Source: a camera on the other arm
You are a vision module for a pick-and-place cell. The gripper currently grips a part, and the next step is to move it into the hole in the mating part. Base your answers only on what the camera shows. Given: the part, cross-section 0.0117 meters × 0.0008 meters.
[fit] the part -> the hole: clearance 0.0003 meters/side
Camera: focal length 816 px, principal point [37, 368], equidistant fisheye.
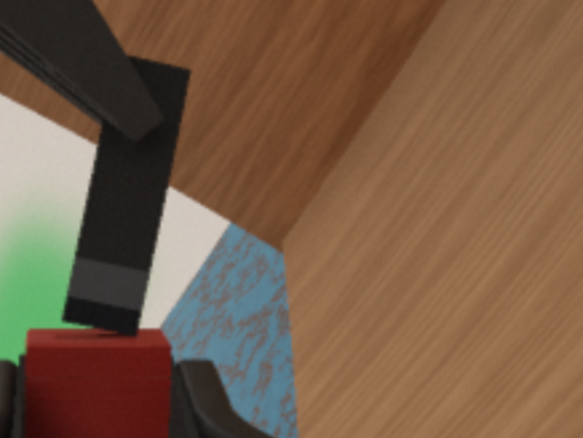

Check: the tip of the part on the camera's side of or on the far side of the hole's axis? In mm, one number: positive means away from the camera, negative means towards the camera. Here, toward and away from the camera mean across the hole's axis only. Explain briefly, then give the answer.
Tip at [98, 329], hole at [96, 335]
Gap along the axis ≈ 1.4 mm
Pushed straight in, it lands at [98, 337]
Its miss has a component of 2.1 px towards the camera
Scale that way ≈ 1.44 px/mm
Offset = 2.1 / 1.44 = 1.5 mm
So: -1.5
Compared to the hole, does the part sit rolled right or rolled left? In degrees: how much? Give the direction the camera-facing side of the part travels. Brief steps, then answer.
Across its tip, its midline runs from [61, 321] to [136, 336]
Matched to the hole, that would run from [61, 321] to [136, 336]
So it's rolled about 0°
So: 0°
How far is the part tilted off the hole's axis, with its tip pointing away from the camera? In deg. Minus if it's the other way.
-7
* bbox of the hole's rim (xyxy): [56, 334, 137, 336]
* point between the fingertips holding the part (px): [146, 134]
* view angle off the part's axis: 85°
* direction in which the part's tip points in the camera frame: [-0.20, 0.97, 0.15]
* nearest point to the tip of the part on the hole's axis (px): [96, 327]
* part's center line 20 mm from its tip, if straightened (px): [99, 196]
